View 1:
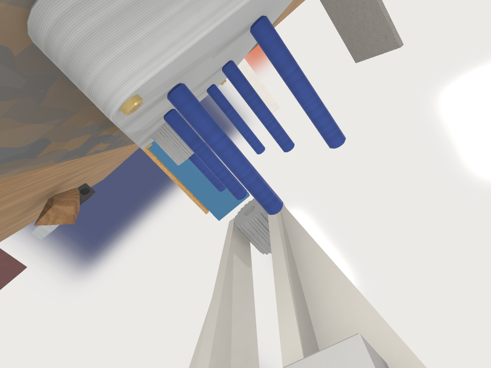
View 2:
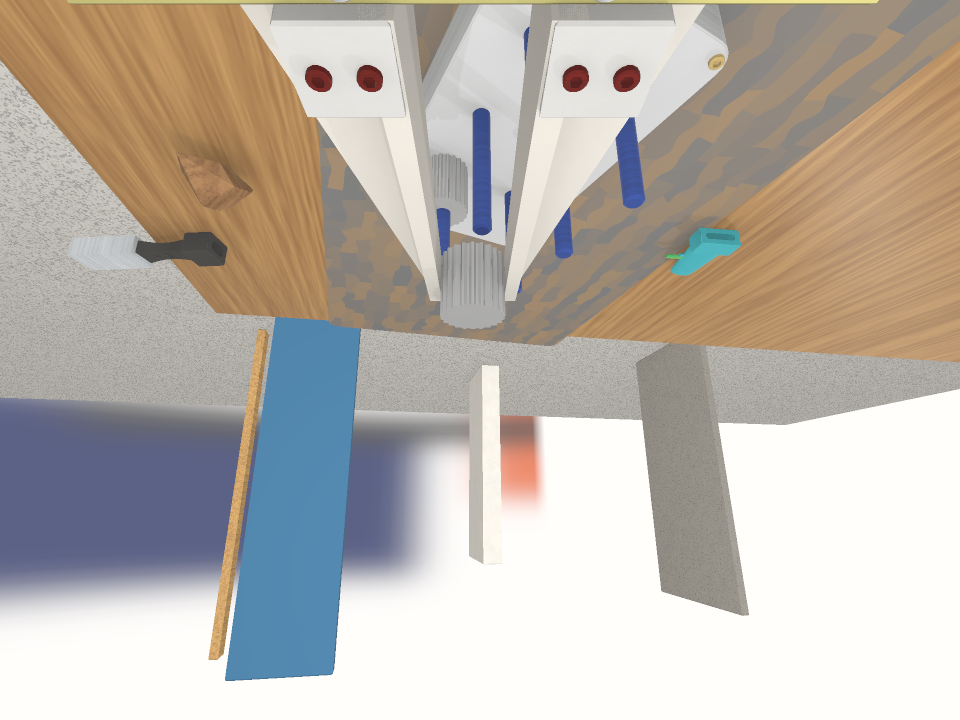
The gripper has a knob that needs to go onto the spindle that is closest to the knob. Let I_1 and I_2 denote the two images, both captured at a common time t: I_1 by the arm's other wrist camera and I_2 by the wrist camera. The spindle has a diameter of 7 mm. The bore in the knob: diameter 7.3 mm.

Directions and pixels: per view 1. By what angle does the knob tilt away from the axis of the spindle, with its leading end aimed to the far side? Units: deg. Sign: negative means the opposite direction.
0
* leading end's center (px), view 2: [472, 258]
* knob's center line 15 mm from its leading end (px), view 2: [472, 296]
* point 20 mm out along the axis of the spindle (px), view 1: [266, 222]
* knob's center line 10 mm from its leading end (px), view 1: [260, 223]
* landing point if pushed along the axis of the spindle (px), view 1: [237, 198]
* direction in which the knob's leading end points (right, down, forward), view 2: [0.00, -0.95, 0.31]
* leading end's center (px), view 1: [249, 210]
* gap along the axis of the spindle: 9.8 mm
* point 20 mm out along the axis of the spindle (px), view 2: [482, 281]

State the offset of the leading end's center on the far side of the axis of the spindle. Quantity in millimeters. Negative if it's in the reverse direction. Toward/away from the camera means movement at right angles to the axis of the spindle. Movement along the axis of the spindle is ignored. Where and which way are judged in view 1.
3.3

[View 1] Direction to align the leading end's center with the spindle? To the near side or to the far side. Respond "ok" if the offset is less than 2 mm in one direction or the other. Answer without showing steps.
near side
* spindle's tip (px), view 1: [242, 196]
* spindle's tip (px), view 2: [482, 231]
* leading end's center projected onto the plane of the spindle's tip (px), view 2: [472, 234]
